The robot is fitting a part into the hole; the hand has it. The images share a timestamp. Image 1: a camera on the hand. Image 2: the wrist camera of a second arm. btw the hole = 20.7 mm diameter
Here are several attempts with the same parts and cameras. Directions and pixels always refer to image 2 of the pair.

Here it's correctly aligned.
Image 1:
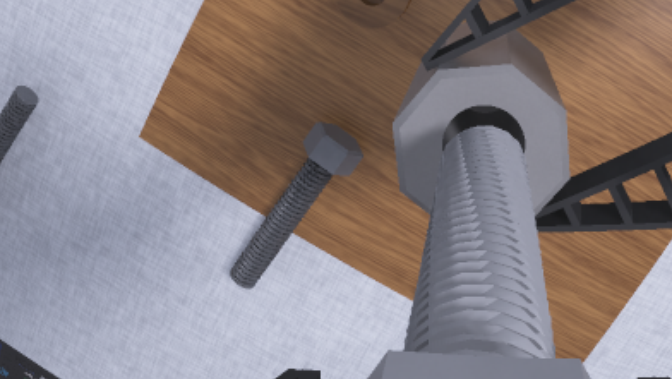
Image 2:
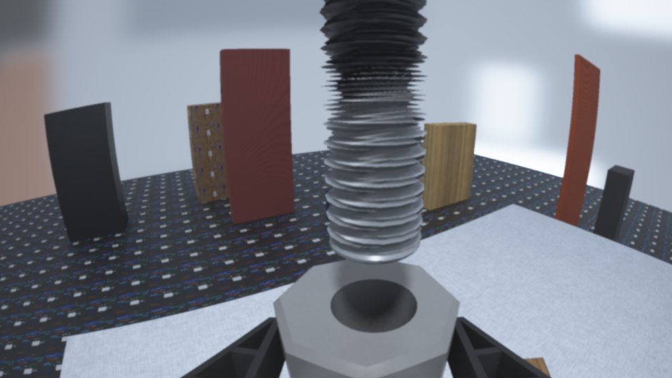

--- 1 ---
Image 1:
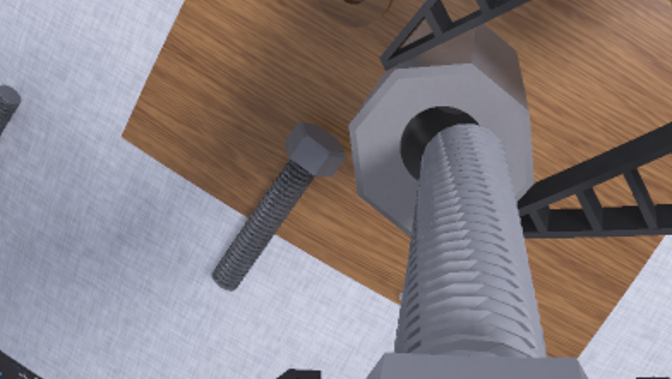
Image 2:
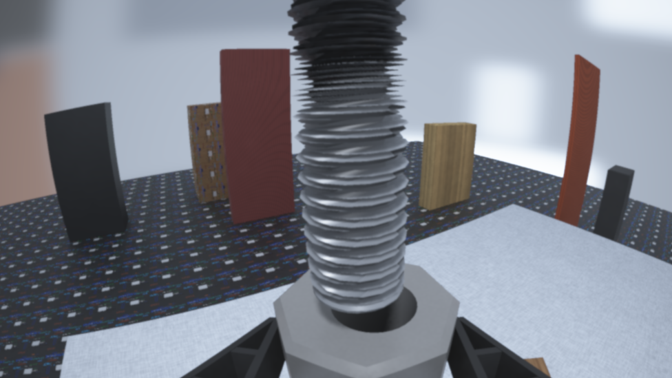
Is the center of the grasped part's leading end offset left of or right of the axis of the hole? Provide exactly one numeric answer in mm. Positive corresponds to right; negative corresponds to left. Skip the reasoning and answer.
-3.5
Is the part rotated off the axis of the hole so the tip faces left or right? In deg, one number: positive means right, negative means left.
1

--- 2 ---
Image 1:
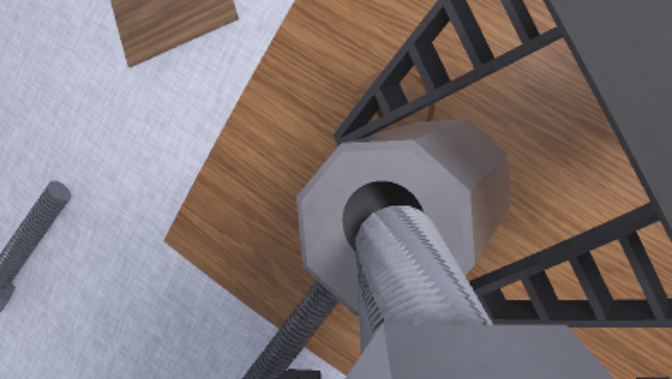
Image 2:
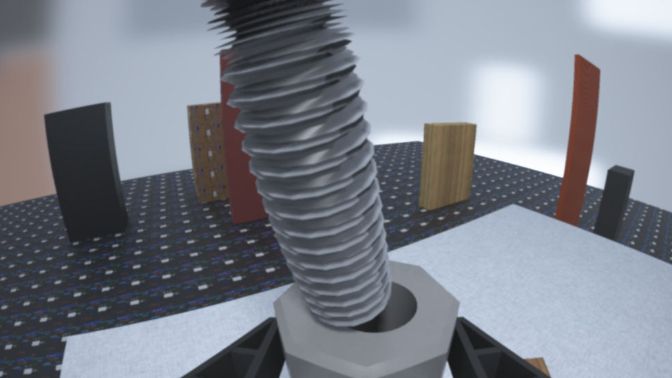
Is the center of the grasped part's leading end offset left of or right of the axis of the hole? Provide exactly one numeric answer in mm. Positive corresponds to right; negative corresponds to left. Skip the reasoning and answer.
-5.8
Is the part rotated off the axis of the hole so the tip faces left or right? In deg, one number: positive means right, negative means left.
8

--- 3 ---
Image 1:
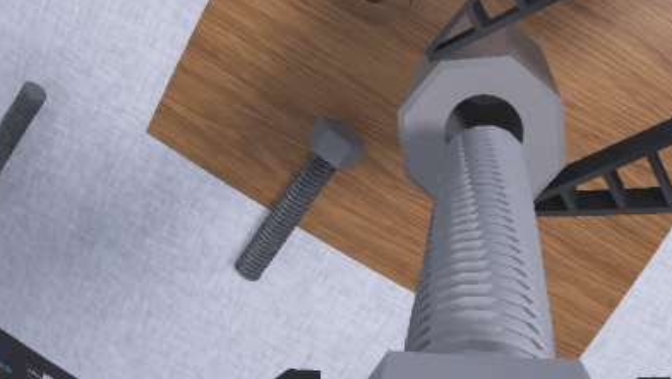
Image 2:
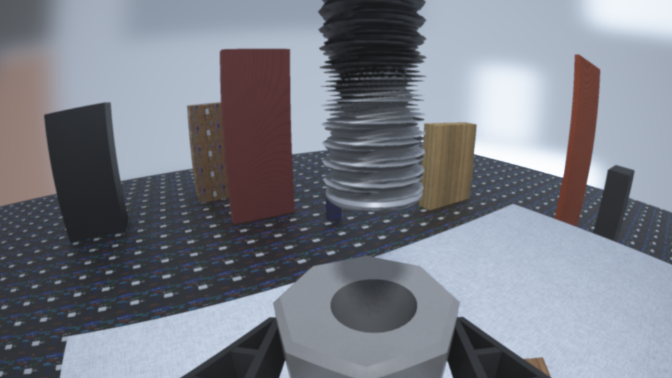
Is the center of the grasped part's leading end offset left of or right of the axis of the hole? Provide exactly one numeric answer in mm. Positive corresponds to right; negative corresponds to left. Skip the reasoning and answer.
-0.2
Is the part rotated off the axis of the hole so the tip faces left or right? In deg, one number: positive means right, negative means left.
0
